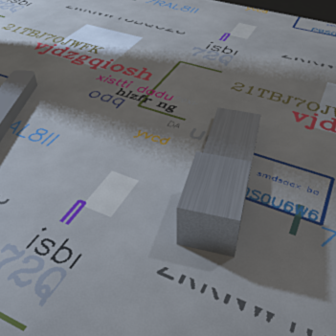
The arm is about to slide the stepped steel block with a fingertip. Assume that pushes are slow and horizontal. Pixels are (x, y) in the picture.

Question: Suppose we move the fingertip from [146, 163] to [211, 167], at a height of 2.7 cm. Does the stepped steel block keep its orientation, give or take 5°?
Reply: Yes.
